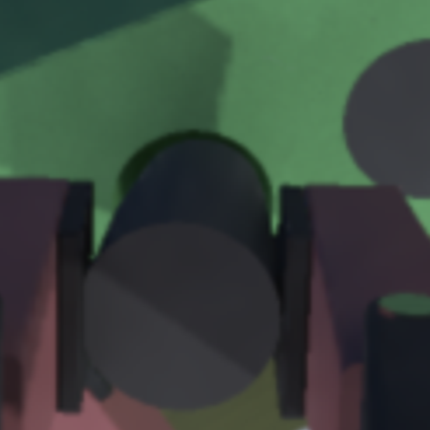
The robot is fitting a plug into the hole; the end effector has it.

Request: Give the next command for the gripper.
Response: Tilt the plug's tail end 4° right and 5° to the far side, pivoting on its tip. Shift the plug 0.8 mm left and 1.7 mm to the far side. Then slide it straight in.
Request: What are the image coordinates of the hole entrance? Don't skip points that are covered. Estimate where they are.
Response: (192, 205)
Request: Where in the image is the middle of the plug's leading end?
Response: (200, 199)
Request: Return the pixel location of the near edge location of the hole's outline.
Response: (189, 130)
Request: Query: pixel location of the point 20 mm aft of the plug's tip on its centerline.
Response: (188, 265)
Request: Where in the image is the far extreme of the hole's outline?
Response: (196, 279)
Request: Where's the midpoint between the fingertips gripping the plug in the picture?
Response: (184, 265)
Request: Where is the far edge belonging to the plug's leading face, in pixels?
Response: (202, 257)
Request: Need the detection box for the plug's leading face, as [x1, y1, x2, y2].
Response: [137, 139, 262, 257]
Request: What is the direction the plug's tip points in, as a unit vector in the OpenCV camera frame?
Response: [0.09, -0.34, 0.94]
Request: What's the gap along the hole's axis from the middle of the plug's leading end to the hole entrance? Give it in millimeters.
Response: 2.3 mm
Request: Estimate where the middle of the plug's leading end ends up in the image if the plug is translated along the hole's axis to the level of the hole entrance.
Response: (199, 190)
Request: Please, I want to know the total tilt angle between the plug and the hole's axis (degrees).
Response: 7
